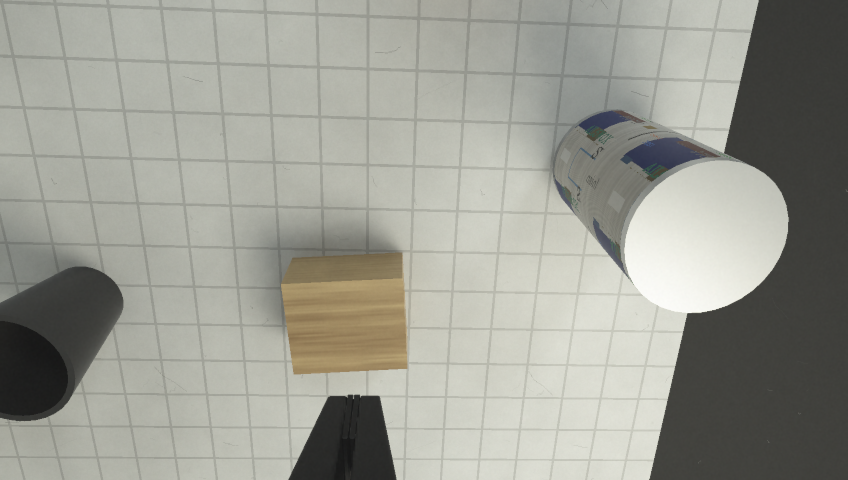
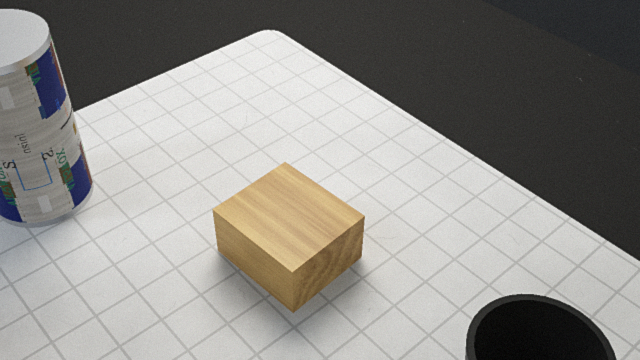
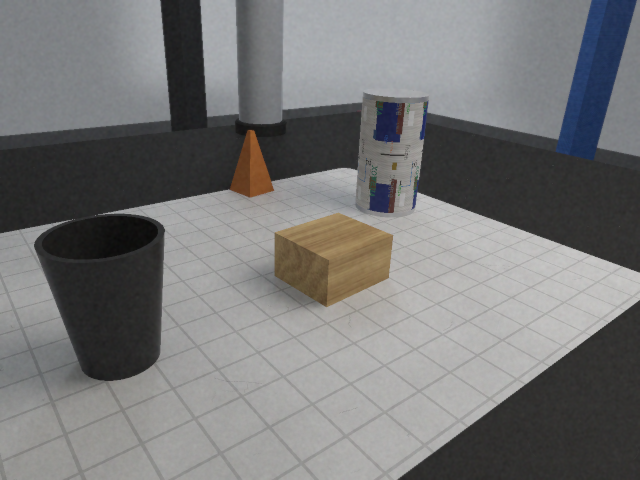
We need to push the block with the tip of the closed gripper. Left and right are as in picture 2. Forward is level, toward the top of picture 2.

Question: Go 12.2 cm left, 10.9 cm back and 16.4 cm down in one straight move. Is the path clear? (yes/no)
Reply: yes
